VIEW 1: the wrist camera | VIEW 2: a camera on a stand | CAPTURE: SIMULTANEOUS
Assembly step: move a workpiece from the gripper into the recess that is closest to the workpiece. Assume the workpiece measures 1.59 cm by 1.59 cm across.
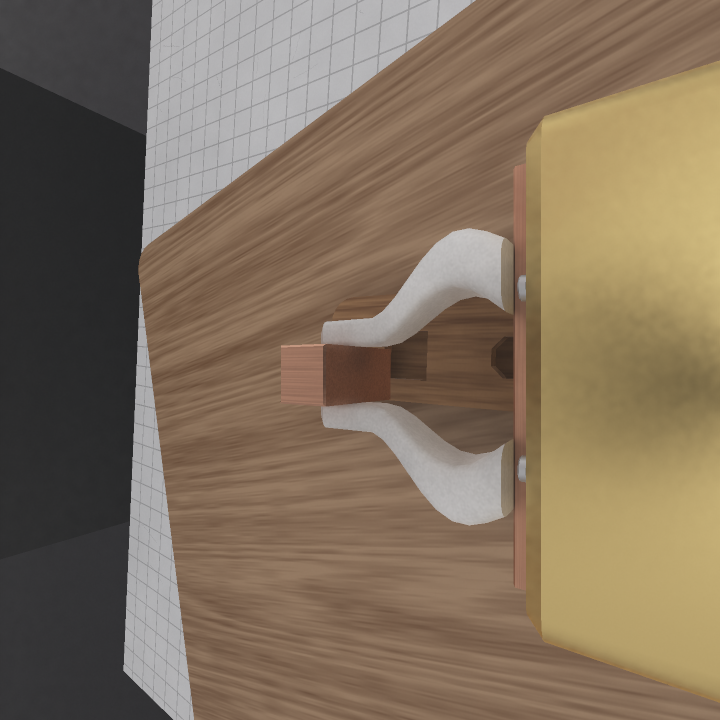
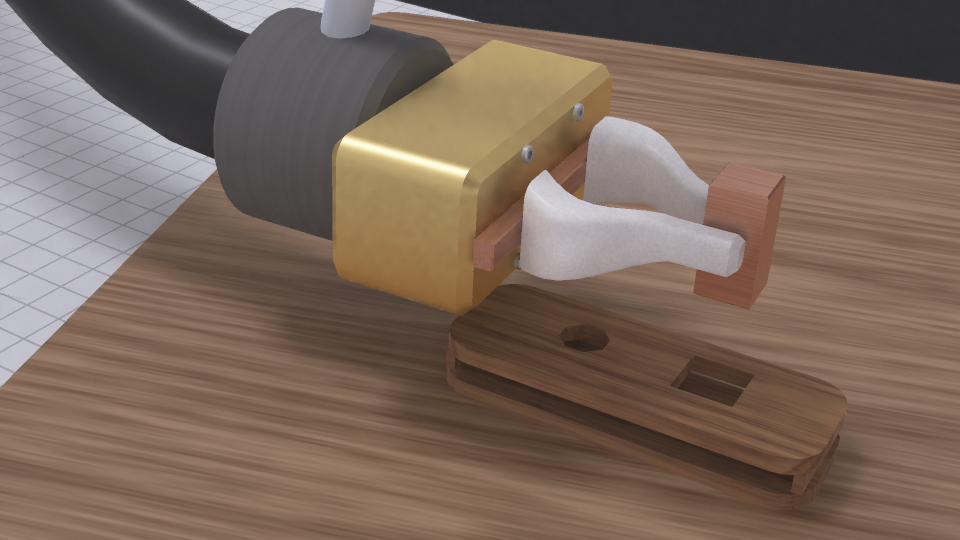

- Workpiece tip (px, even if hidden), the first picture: (370, 374)
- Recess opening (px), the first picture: (405, 355)
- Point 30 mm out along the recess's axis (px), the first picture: (361, 352)
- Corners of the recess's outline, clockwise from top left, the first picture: (385, 331), (428, 331), (426, 380), (383, 378)
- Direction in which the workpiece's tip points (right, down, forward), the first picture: [0.57, 0.01, 0.82]
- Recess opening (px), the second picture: (712, 380)
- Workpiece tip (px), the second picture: (730, 289)
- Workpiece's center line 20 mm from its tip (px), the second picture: (740, 225)
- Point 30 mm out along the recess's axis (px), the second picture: (727, 288)
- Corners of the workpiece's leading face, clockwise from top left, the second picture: (713, 270), (764, 284), (748, 309), (695, 294)
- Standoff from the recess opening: 25.8 mm
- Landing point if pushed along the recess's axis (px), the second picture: (717, 367)
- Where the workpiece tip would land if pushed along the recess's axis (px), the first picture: (407, 373)

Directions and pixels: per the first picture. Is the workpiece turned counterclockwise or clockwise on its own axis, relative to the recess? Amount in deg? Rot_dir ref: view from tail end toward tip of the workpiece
Counterclockwise, 2 degrees

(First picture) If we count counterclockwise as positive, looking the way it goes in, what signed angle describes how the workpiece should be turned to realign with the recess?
-2°

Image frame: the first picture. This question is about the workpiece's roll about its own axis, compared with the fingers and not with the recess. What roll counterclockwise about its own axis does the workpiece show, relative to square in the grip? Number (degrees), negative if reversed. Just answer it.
0

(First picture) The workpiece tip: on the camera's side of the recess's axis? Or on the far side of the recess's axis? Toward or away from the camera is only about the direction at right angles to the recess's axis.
Camera's side

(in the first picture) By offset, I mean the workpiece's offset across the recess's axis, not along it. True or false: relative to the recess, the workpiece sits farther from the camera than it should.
False
